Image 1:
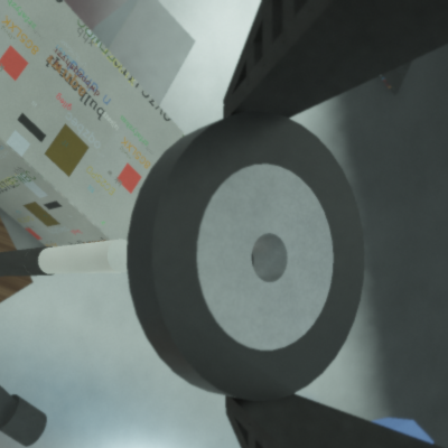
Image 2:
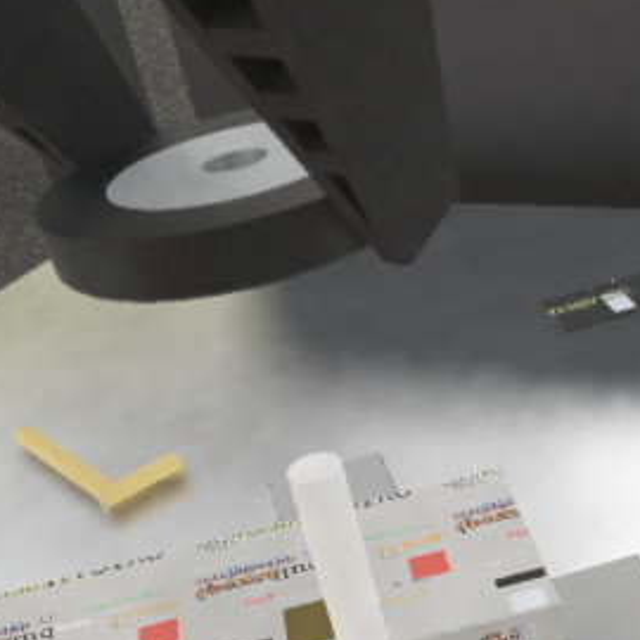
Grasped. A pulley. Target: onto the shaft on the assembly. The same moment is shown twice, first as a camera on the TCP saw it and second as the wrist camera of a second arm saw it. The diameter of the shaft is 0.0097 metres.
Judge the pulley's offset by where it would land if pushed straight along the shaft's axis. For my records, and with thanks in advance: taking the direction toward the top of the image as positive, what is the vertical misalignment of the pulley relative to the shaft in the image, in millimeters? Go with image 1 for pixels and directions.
-2.9 mm
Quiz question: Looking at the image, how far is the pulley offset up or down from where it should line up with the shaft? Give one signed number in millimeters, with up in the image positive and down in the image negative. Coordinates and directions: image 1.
-2.9 mm
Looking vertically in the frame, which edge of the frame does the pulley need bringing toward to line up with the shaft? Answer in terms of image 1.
The top edge
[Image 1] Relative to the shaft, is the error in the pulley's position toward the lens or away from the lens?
Toward the lens
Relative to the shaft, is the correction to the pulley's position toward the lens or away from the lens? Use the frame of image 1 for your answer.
Away from the lens
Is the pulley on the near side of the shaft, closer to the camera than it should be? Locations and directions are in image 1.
Yes
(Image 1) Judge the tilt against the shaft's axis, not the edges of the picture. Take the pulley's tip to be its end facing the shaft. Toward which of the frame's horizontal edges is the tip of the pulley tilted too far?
Toward the bottom edge
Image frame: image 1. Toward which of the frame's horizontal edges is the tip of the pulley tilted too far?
Toward the bottom edge
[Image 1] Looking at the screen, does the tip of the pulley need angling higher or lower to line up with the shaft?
Higher
